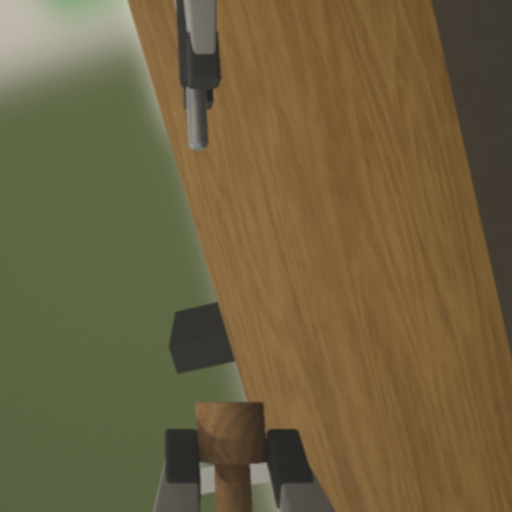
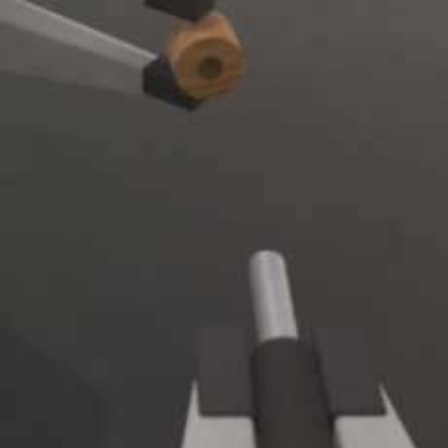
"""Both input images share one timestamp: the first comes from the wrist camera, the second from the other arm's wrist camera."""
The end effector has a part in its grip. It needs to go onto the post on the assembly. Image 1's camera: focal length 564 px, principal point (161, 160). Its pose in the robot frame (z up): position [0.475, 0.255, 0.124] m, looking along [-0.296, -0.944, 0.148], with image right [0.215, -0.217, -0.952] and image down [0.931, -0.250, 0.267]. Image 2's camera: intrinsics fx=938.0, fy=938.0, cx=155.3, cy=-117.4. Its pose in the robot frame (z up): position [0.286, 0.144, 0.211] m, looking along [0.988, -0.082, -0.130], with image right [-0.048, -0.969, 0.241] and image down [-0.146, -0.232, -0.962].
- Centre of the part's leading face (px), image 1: (229, 402)
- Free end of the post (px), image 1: (199, 148)
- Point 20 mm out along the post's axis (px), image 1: (202, 217)
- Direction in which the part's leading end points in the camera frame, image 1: [0.00, -0.92, 0.40]
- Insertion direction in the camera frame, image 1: [-0.03, -0.96, 0.26]
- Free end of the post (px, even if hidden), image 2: (265, 260)
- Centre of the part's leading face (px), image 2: (210, 68)
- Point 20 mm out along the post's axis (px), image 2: (253, 183)
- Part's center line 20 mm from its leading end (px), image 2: (194, 25)
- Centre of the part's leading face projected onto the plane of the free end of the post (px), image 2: (233, 278)
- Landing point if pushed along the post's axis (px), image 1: (213, 143)

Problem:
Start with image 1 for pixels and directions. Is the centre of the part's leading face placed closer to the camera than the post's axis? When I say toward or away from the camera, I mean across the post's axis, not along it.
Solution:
Yes

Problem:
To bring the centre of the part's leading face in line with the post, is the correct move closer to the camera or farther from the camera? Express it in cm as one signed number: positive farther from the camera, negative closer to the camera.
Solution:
0.46

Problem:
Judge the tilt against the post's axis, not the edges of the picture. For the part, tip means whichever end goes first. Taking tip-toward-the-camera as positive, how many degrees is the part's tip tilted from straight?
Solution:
-8 degrees
